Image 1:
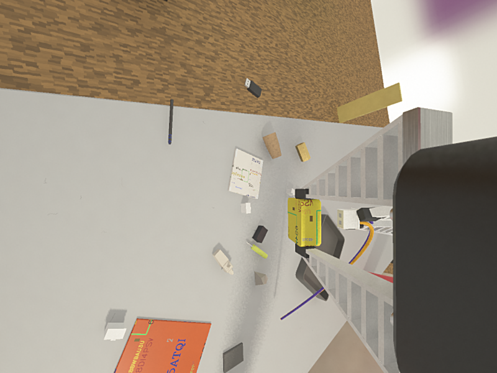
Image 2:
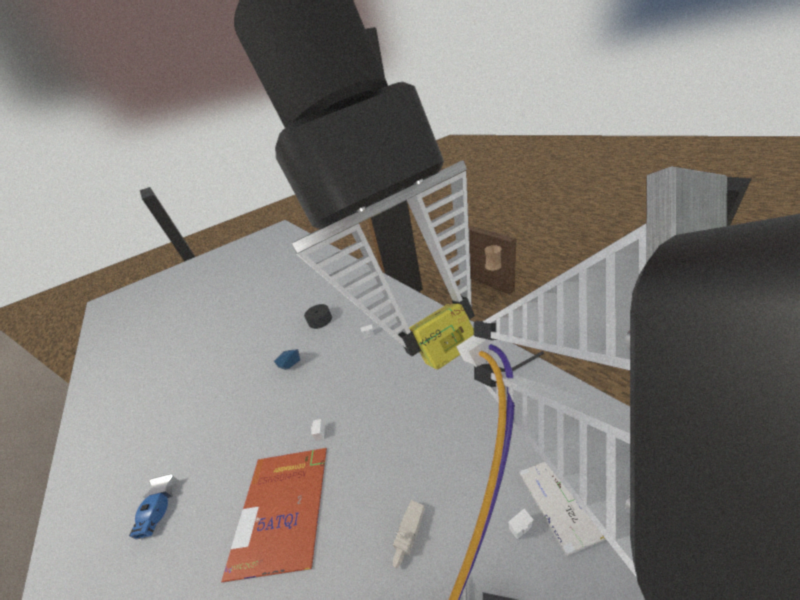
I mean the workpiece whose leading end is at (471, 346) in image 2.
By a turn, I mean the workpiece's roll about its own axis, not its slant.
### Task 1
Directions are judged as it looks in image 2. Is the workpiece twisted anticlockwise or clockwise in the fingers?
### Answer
anticlockwise

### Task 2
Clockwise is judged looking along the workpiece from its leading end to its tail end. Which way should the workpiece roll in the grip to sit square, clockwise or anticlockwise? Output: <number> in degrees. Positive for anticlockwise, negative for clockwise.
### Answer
+28.8

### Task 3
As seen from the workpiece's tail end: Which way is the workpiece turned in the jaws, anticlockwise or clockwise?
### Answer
anticlockwise

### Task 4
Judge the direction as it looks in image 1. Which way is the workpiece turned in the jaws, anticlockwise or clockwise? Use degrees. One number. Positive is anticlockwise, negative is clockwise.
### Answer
-28.8
